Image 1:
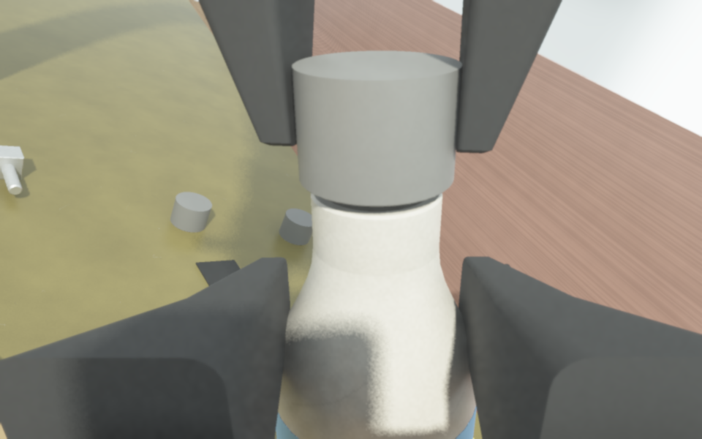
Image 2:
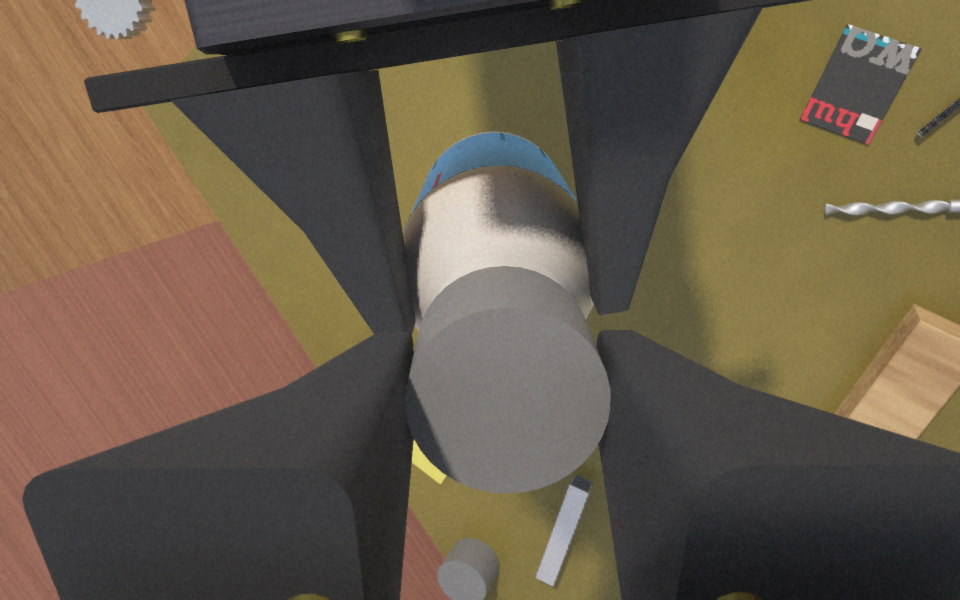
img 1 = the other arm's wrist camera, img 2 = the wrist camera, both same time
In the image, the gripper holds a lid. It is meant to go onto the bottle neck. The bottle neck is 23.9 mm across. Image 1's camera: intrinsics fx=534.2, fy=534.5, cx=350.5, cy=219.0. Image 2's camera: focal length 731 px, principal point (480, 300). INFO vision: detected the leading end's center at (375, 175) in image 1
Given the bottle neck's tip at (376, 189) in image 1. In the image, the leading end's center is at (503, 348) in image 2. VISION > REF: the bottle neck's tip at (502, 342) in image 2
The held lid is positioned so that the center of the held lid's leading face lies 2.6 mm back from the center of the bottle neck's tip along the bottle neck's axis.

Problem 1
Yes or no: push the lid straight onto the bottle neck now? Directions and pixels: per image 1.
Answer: Yes. It's lined up and straight, so push it straight on.
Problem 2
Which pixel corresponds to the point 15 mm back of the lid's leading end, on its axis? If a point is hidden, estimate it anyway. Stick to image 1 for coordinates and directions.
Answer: (376, 91)
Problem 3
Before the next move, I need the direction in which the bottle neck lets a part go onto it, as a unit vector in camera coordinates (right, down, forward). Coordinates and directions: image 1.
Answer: [0.01, 0.90, 0.43]
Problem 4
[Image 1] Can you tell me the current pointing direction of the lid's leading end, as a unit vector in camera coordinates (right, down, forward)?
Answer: [0.02, 0.90, 0.43]
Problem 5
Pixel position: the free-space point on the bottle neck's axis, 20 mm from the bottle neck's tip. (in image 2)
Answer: (506, 397)
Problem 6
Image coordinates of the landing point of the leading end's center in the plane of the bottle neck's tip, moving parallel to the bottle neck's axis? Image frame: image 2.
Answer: (503, 342)
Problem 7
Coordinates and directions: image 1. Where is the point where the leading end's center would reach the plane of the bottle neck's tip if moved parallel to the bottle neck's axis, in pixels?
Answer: (375, 188)
